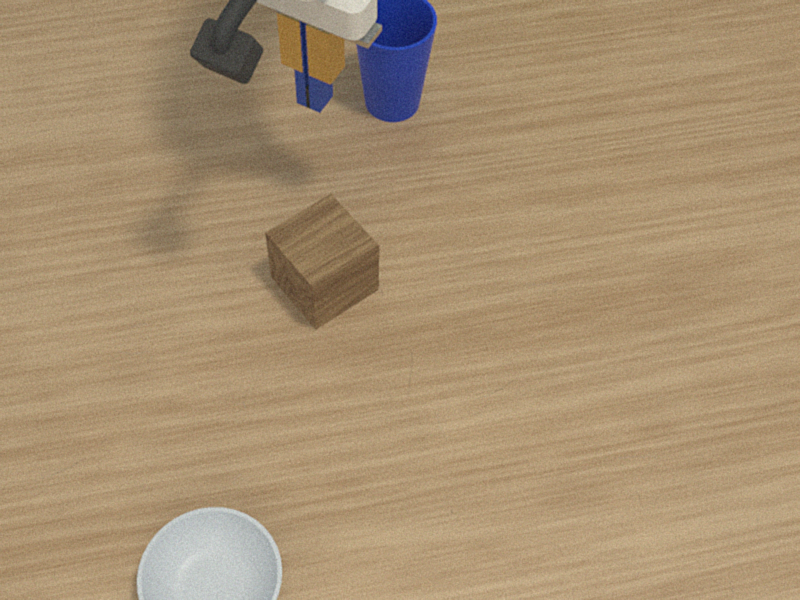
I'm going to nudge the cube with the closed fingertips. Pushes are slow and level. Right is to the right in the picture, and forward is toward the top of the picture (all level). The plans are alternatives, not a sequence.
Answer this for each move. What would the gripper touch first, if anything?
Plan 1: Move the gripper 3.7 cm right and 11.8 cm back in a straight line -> Nothing
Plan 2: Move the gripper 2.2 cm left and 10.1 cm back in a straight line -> Nothing
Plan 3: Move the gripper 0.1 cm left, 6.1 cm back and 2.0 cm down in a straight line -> Nothing
